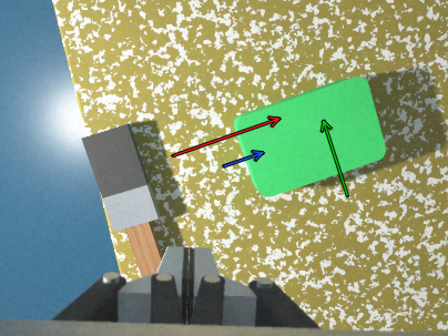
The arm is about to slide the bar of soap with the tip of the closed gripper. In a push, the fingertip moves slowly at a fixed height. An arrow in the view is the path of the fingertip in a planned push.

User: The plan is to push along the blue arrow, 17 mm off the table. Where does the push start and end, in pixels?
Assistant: From (223, 166) to (262, 152)

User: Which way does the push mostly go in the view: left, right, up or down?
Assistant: right

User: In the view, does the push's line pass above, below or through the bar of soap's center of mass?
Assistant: Through it

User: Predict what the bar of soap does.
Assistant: It slides along with almost no turn.
